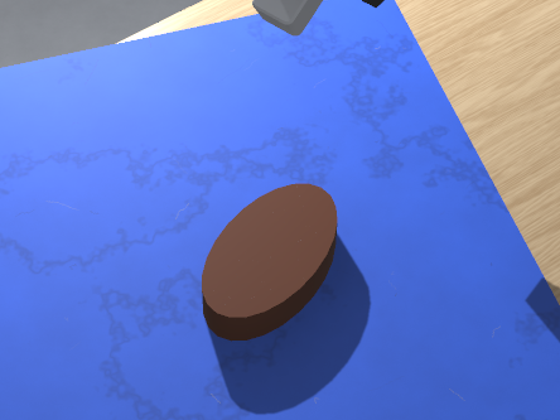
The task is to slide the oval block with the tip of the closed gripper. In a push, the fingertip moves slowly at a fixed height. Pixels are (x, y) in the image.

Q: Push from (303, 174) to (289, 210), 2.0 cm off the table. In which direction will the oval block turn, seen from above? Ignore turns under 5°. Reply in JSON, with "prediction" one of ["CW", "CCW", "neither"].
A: {"prediction": "neither"}
